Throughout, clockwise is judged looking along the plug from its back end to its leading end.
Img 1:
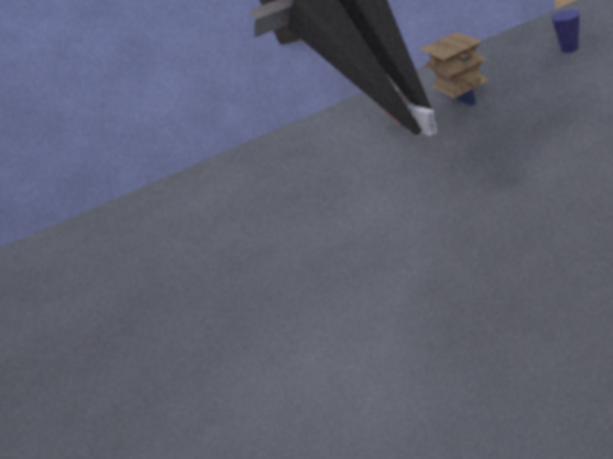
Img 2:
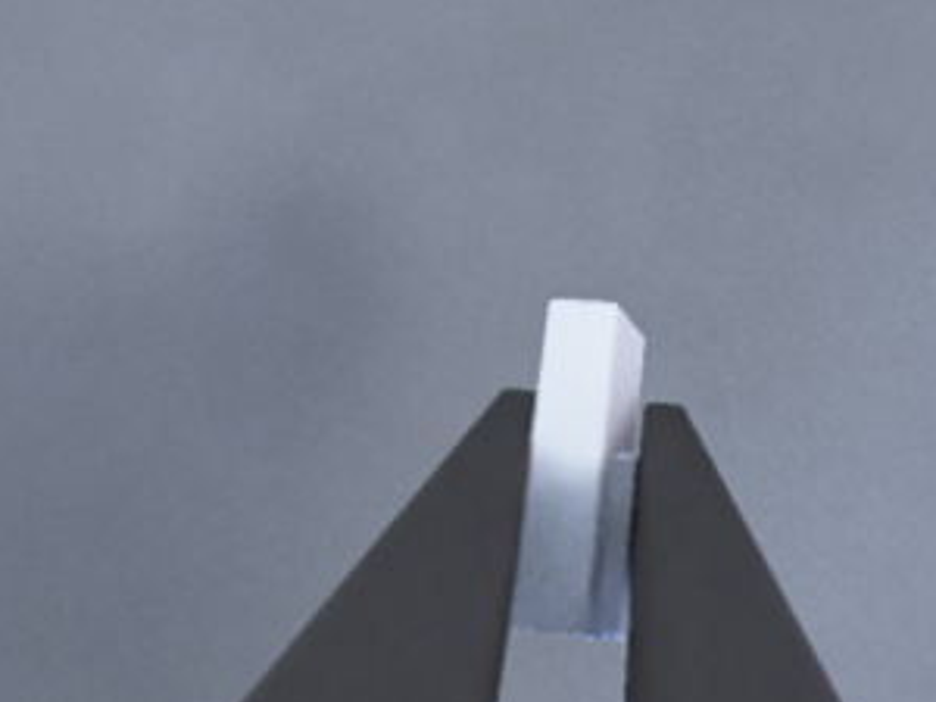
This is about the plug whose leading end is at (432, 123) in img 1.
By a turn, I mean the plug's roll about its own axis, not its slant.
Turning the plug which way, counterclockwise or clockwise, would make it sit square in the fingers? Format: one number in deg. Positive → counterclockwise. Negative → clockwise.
-11
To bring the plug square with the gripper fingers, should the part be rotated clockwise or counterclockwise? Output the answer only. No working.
clockwise
